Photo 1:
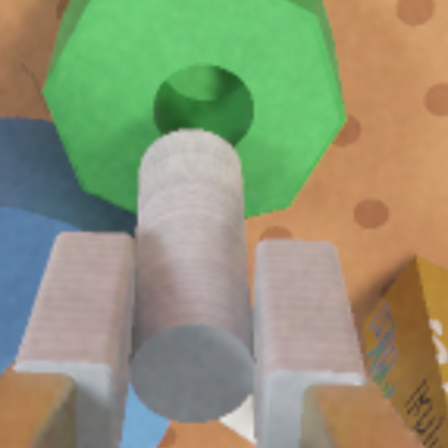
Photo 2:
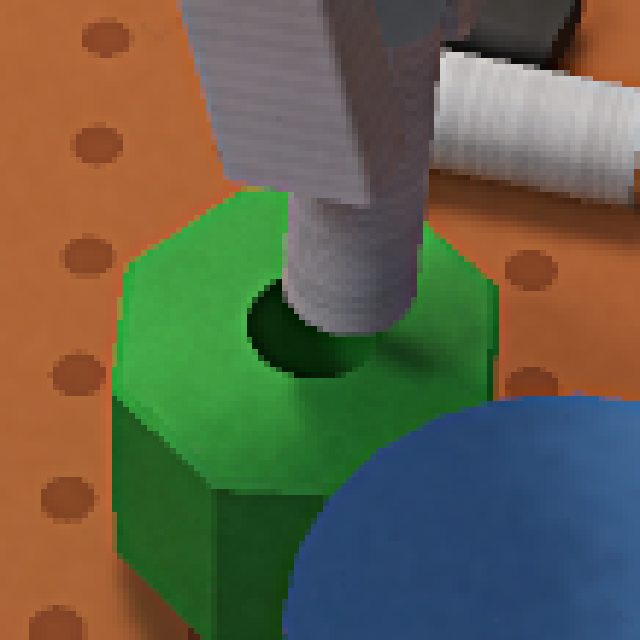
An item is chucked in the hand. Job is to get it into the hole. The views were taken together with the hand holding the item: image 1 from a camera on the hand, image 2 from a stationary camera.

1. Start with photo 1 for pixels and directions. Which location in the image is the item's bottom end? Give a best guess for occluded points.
(190, 173)

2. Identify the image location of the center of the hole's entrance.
(203, 110)

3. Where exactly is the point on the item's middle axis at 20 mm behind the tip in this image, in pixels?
(191, 252)

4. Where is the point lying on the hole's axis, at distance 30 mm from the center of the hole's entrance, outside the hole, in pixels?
(199, 214)

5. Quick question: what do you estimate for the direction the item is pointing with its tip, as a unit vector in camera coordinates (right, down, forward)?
[0.00, -0.52, 0.86]

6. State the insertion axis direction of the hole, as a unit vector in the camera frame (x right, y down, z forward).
[0.03, -0.49, 0.87]

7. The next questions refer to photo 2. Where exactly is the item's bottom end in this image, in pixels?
(349, 283)

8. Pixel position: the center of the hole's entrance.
(314, 324)

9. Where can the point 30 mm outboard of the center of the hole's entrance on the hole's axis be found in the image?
(319, 146)

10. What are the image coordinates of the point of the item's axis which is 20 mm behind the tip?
(361, 159)

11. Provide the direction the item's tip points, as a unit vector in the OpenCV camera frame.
[-0.06, 0.77, 0.64]

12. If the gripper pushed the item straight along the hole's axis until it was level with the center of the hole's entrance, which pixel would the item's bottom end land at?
(347, 347)

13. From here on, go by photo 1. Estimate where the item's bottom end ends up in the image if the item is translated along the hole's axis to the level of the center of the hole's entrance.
(192, 137)

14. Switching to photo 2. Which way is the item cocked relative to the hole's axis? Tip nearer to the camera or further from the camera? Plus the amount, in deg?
1 degree nearer

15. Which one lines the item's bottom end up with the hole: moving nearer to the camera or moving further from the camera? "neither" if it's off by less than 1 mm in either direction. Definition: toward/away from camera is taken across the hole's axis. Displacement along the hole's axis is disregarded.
Further

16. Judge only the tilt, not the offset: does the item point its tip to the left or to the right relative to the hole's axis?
Left

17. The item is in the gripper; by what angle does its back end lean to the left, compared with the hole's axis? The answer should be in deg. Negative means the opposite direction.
-2

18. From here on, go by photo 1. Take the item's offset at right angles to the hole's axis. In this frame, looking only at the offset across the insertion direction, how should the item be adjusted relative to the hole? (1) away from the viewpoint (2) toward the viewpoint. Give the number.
2
